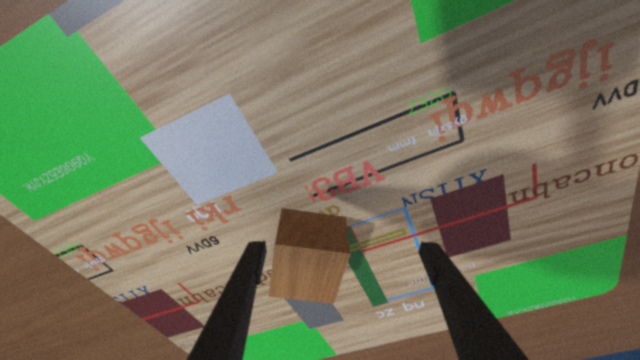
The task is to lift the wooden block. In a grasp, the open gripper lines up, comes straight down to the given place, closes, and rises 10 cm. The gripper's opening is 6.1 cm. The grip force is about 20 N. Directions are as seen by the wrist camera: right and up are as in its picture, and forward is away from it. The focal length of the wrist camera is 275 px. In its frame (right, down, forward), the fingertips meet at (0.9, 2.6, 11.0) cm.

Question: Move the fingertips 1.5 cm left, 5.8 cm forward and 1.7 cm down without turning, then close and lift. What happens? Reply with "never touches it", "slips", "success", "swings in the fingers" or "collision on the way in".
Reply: success
